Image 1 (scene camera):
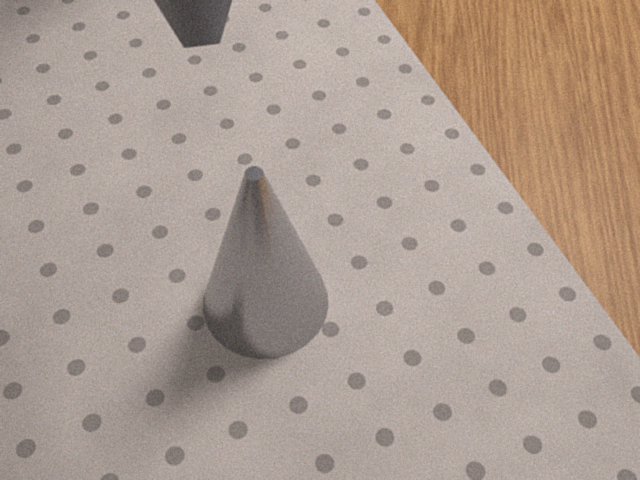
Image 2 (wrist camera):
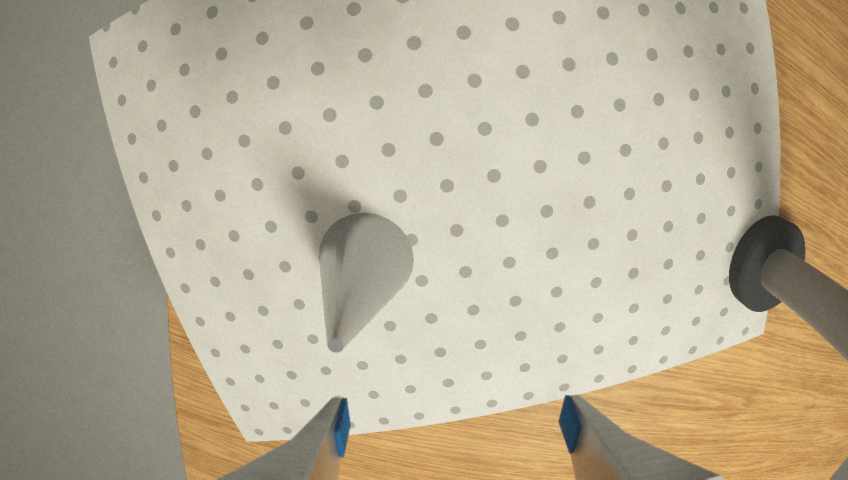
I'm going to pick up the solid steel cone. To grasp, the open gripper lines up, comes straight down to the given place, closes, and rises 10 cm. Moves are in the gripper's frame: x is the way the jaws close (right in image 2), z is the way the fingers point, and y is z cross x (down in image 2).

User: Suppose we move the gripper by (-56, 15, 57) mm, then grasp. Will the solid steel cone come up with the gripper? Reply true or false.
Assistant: false
